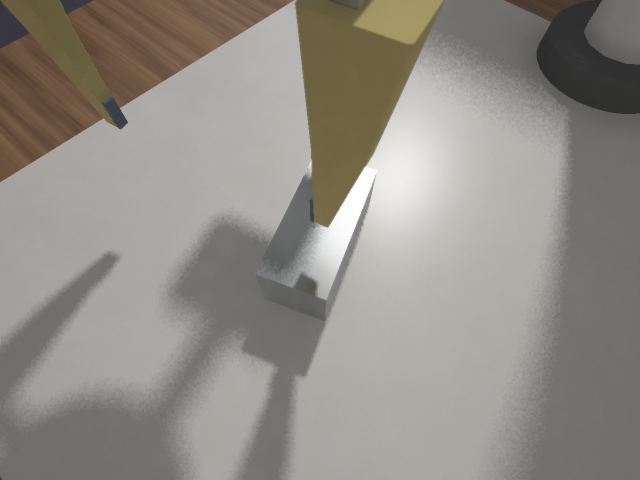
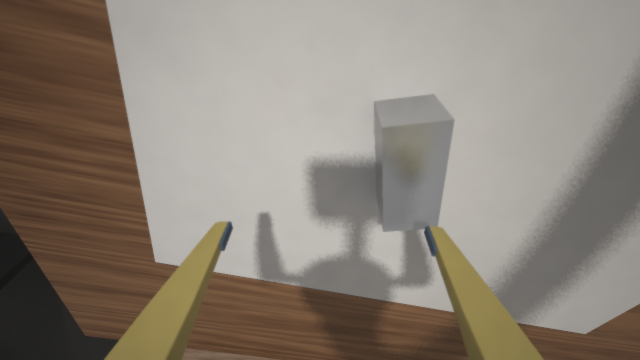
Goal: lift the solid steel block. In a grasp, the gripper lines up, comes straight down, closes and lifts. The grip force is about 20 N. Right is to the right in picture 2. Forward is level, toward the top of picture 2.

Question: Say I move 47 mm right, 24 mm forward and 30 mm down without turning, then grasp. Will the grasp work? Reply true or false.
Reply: true

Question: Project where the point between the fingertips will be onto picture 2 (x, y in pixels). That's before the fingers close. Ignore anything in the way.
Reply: (421, 152)

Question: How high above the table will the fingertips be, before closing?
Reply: 21 mm

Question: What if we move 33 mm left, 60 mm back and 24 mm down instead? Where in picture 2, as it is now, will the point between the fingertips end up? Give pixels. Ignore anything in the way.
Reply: (278, 261)

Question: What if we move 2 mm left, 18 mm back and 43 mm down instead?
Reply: (324, 196)

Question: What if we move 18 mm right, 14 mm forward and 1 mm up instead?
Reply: (366, 209)

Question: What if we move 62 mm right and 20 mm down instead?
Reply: (443, 201)
